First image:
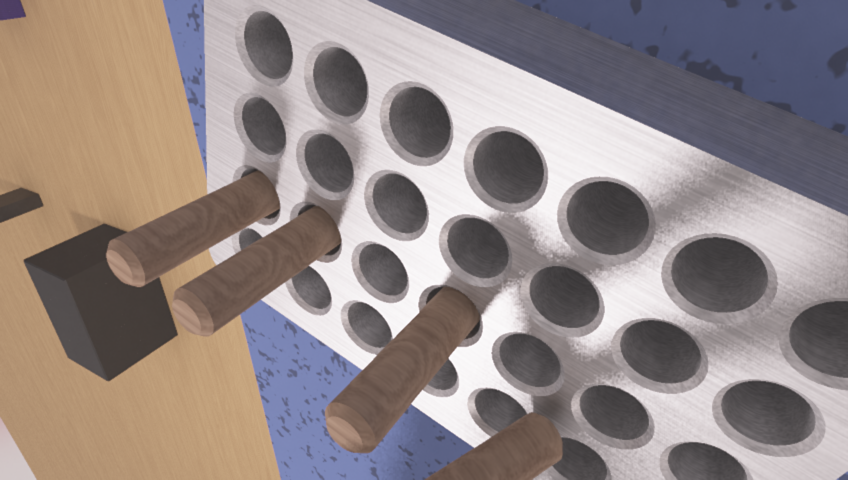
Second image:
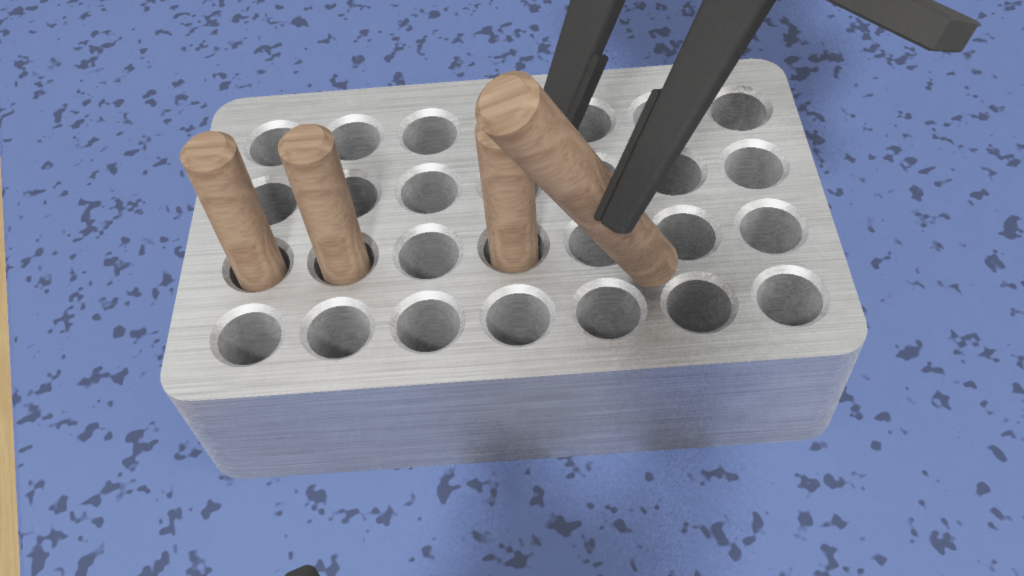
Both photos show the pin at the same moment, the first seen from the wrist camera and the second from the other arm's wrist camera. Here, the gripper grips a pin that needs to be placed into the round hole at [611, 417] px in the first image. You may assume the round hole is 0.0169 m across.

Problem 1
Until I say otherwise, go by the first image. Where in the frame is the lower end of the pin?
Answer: x=549, y=432
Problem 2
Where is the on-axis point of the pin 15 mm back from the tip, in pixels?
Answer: x=504, y=462
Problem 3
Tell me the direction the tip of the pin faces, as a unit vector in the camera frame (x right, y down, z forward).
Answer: [0.84, -0.36, 0.40]
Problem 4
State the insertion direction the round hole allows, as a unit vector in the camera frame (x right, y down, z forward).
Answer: [0.52, -0.44, 0.73]
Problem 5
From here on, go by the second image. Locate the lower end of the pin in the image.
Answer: x=655, y=265
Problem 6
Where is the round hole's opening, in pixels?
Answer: x=685, y=232
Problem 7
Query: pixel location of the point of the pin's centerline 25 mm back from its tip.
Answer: x=622, y=229
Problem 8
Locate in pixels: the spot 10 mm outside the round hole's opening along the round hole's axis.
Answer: x=688, y=208
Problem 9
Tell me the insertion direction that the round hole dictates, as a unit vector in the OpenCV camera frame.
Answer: [0.06, 0.60, 0.80]
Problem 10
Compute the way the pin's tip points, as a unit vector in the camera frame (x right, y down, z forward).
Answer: [0.44, 0.33, 0.83]
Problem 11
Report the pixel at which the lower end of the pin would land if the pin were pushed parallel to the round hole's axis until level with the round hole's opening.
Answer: x=654, y=273
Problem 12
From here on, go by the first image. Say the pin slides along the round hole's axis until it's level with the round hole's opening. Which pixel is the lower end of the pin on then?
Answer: x=554, y=423
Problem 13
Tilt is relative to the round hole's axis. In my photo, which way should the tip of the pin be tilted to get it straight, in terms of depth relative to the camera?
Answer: Away from the camera
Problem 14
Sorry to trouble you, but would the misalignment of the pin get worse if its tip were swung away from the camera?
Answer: No
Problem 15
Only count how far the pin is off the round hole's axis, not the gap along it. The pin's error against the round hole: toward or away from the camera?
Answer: Away
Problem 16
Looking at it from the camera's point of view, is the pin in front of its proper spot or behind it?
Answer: behind
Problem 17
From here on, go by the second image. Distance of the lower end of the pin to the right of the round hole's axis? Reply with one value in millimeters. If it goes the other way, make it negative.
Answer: -6.8
